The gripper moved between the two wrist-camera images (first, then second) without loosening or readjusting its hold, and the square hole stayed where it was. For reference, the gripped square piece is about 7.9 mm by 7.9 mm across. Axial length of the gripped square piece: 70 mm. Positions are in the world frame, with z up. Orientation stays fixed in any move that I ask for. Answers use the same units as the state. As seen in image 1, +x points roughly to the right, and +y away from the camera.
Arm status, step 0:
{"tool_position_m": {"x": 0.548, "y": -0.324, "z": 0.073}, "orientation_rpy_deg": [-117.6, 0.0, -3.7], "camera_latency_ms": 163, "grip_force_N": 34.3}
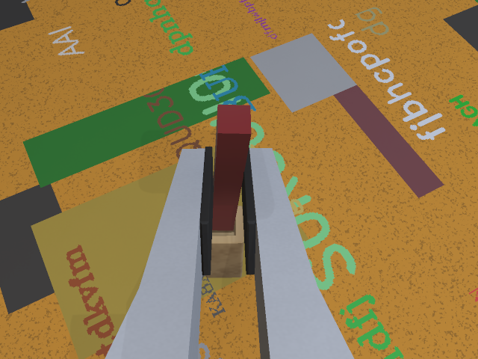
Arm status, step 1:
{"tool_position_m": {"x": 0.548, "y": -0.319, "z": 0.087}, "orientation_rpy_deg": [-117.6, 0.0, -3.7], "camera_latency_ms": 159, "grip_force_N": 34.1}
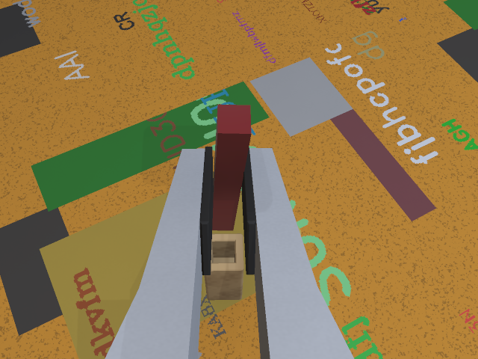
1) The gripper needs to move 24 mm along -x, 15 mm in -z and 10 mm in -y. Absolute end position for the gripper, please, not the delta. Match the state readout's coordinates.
{"x": 0.524, "y": -0.329, "z": 0.072}
